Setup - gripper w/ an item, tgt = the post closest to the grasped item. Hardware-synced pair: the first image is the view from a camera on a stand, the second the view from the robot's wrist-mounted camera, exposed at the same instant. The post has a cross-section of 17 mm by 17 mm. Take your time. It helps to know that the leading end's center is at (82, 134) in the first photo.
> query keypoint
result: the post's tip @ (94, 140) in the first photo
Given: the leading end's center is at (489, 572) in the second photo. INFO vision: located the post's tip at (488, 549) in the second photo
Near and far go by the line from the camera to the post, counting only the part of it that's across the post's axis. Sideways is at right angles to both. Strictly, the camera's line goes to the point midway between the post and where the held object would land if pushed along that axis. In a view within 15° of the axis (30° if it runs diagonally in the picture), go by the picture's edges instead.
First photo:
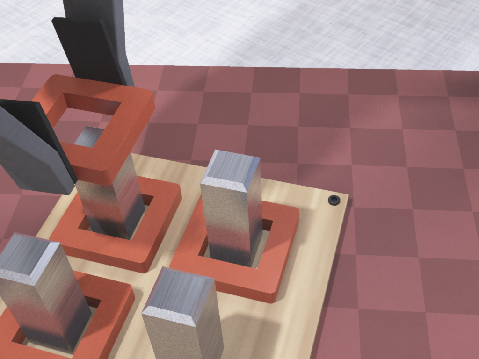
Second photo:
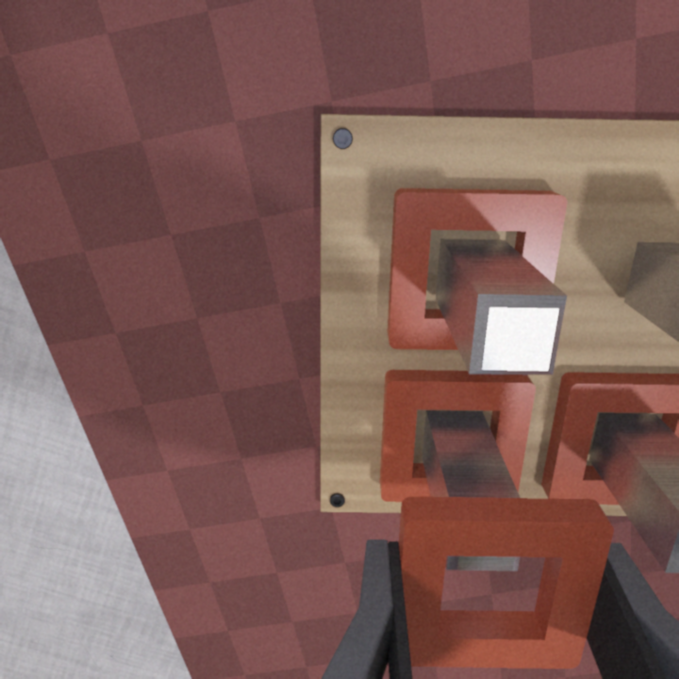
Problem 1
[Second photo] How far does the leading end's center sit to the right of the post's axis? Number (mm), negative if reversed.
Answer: -1
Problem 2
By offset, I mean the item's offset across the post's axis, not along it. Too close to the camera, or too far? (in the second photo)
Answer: Too far.
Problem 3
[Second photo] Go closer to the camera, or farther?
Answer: Closer.
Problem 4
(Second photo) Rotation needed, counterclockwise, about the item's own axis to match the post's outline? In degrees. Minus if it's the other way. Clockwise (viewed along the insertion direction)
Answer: 0
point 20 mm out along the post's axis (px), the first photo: (81, 99)
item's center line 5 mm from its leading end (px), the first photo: (78, 124)
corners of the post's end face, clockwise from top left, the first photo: (86, 126), (117, 131), (102, 156), (70, 149)
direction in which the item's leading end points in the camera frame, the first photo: [0.05, 0.67, 0.74]
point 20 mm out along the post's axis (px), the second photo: (512, 624)
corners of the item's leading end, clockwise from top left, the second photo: (401, 495), (600, 498), (566, 639), (391, 636)
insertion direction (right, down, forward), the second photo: [0.00, -0.39, 0.92]
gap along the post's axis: 3 mm
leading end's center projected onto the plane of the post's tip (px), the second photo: (486, 563)
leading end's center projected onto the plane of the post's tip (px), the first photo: (83, 139)
